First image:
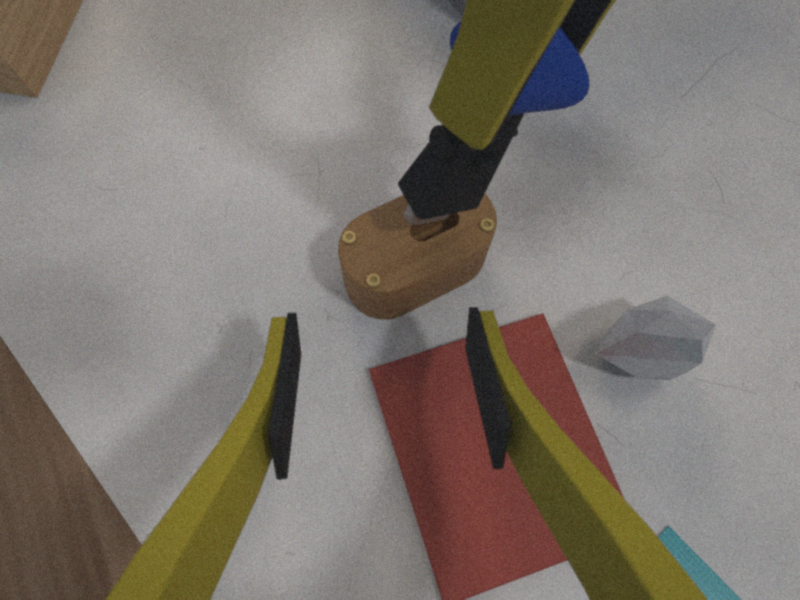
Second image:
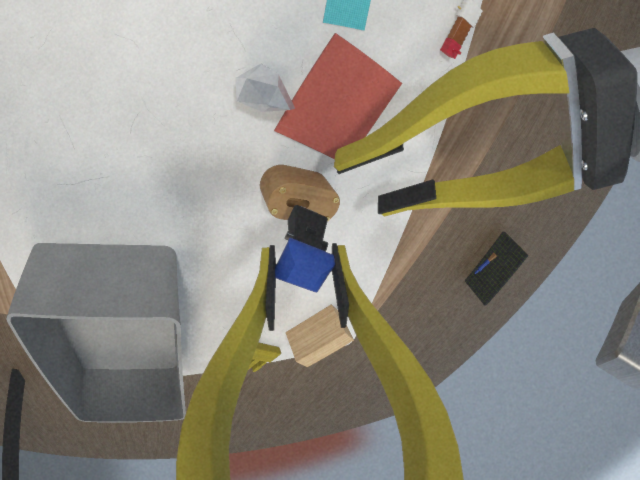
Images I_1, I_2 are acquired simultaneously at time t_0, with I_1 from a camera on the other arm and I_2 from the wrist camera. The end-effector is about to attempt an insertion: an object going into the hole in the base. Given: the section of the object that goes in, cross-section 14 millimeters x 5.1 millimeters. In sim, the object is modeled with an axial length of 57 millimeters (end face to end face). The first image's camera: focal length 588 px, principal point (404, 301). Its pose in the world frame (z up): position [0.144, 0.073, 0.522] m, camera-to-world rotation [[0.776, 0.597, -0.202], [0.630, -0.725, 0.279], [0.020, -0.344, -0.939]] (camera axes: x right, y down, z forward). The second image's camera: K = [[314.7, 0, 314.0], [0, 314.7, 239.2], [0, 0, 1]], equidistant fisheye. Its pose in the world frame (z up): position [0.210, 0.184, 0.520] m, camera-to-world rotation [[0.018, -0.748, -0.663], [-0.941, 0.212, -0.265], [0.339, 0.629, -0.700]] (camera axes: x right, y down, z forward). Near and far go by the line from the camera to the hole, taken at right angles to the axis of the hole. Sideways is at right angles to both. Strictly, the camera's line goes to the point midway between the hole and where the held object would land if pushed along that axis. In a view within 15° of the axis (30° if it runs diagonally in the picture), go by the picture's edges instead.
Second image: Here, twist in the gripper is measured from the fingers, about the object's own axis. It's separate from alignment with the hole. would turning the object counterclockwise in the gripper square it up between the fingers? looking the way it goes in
yes

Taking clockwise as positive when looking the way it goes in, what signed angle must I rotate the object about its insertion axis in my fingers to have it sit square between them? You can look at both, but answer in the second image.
-24°

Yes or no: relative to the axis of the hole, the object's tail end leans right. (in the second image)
No

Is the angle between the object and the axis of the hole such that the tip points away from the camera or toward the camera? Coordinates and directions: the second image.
Away

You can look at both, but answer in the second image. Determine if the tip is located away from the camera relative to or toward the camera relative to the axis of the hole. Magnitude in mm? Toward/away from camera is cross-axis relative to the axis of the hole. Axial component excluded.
Away, 2.4 mm

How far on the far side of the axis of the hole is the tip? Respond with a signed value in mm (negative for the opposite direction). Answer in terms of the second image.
2.4

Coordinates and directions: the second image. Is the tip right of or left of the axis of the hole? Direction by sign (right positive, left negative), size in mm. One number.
2.4

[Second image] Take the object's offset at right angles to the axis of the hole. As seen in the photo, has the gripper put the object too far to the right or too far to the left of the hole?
It has put it too far to the right.

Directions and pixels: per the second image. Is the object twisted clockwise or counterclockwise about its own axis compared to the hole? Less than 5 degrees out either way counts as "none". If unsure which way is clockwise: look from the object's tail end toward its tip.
none
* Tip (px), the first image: (426, 214)
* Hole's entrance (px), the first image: (434, 224)
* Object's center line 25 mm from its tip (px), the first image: (467, 149)
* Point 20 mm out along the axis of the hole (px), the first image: (440, 187)
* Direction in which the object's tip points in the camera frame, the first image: [-0.35, 0.49, 0.80]
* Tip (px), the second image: (308, 212)
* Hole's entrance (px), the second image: (298, 203)
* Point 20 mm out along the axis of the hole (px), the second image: (309, 223)
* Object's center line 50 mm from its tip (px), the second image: (304, 267)
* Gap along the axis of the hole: 8.9 mm
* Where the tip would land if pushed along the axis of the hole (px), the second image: (303, 204)
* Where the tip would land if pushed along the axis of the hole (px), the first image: (424, 230)

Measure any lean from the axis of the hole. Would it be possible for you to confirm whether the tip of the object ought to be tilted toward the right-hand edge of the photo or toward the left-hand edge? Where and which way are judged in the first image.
It ought to be tilted toward the right-hand edge.

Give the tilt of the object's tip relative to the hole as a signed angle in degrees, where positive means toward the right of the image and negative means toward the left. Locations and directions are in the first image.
-18°
